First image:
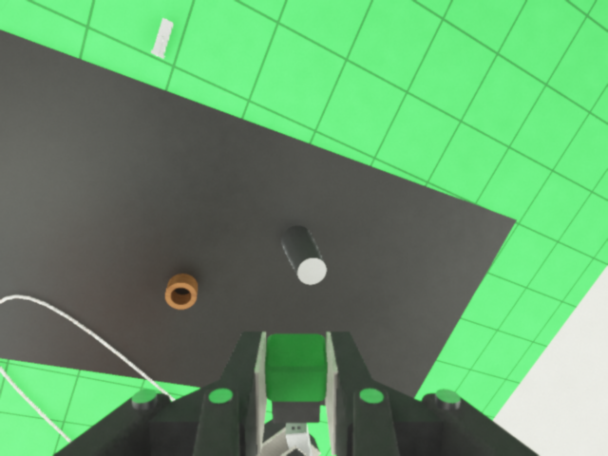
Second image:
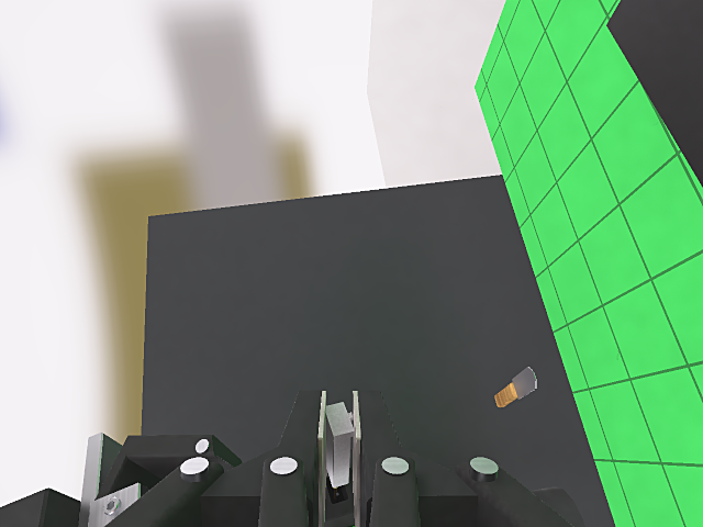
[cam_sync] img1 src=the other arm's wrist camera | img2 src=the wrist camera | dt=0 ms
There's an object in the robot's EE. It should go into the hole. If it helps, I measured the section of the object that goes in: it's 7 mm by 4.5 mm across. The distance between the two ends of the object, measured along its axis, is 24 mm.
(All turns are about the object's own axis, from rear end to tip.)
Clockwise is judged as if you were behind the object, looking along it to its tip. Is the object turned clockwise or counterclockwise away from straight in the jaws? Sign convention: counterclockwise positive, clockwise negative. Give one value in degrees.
+17.4
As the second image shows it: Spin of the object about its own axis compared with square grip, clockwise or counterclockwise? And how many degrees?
counterclockwise, 17.4 degrees
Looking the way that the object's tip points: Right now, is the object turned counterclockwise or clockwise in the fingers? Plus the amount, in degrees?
counterclockwise, 17.4 degrees
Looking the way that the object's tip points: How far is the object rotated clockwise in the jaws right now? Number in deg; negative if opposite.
-17.4
